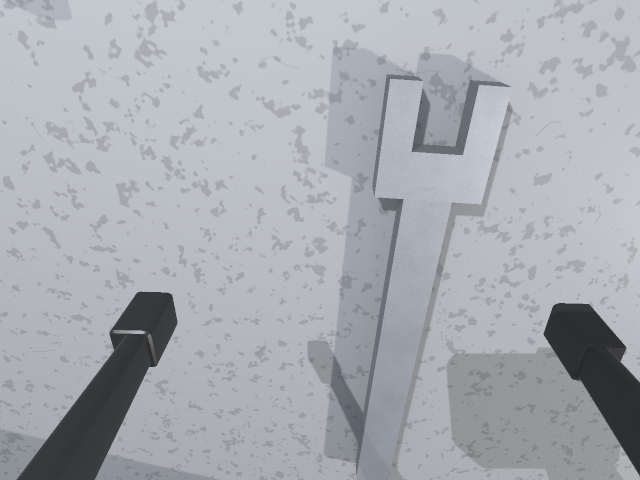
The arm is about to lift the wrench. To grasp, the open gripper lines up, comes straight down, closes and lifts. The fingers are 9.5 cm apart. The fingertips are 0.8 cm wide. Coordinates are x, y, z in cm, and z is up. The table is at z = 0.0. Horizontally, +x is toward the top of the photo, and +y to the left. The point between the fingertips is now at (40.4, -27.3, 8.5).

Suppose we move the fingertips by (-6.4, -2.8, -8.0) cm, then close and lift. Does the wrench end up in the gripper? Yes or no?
Yes

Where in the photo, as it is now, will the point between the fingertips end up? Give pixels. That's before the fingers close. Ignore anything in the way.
(401, 315)

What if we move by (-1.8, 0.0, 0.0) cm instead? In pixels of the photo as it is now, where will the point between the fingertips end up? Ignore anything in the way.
(356, 365)

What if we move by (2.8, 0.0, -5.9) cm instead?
(354, 141)
